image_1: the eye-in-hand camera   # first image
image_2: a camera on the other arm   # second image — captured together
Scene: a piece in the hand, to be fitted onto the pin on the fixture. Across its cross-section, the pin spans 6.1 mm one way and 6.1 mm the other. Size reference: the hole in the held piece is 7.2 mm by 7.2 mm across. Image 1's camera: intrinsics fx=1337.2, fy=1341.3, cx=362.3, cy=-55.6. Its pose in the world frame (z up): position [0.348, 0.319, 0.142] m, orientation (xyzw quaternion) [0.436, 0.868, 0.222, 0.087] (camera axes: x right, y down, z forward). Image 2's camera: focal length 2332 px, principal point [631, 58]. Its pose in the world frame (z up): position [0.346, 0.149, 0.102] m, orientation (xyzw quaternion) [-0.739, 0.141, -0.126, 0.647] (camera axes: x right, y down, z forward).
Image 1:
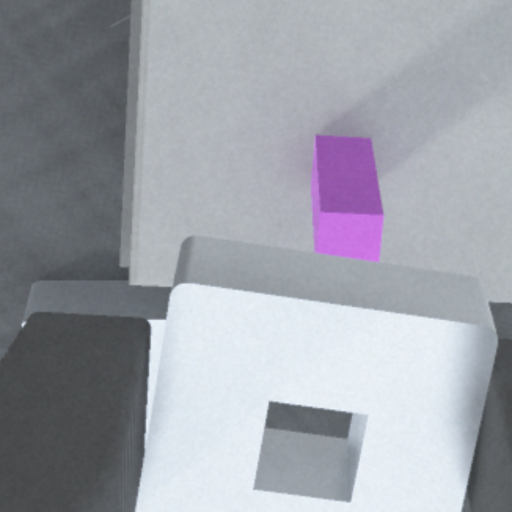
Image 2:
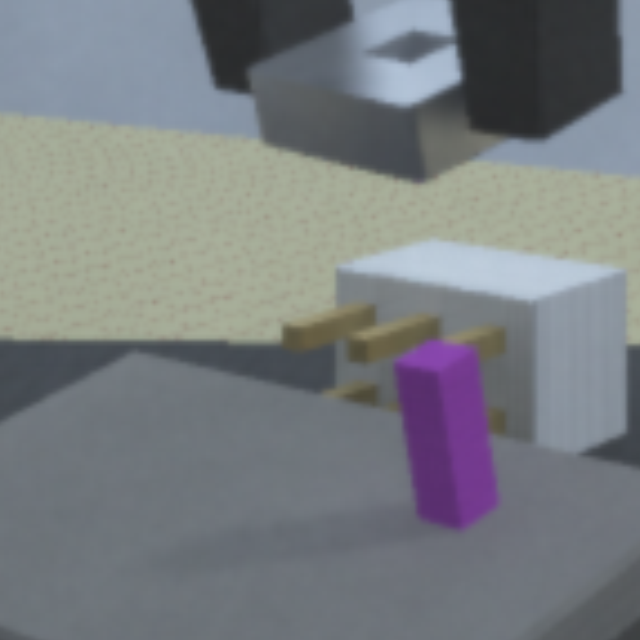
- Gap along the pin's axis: 26 mm
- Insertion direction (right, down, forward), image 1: [-0.06, -0.27, 0.96]

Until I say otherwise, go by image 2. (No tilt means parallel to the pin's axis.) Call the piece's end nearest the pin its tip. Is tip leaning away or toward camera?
away

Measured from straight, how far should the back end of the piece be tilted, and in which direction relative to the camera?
3°, away from the camera
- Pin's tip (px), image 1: [349, 242]
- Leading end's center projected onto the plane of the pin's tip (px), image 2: [460, 366]
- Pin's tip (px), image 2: [434, 355]
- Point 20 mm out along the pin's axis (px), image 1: [362, 361]

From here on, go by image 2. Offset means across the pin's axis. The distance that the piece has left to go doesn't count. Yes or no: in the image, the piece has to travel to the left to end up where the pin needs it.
Yes
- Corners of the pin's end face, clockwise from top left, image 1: [320, 212], [383, 215], [378, 272], [315, 269]
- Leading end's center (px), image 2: [424, 121]
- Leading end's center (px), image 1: [310, 391]
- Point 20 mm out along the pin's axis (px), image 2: [406, 172]
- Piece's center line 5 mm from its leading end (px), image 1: [310, 428]
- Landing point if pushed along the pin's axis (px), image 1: [303, 228]

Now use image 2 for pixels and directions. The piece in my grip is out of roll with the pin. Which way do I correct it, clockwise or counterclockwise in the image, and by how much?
Counterclockwise, by 5°.

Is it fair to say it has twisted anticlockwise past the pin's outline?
No

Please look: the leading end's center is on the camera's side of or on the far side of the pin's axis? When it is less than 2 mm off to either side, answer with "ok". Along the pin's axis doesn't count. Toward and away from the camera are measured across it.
Camera's side

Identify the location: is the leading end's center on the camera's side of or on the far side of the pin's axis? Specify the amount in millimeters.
Camera's side, 4 mm
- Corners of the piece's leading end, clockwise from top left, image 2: [257, 145], [426, 64], [590, 98], [421, 186]

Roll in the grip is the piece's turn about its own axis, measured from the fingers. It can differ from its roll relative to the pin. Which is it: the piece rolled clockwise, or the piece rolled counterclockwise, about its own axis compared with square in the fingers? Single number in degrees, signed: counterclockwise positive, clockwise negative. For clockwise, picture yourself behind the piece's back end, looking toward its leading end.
-5
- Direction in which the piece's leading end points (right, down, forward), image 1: [-0.04, -0.22, 0.97]

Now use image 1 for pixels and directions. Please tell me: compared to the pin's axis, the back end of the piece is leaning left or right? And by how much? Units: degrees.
Left, 1°

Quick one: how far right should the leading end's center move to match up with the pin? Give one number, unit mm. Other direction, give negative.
4
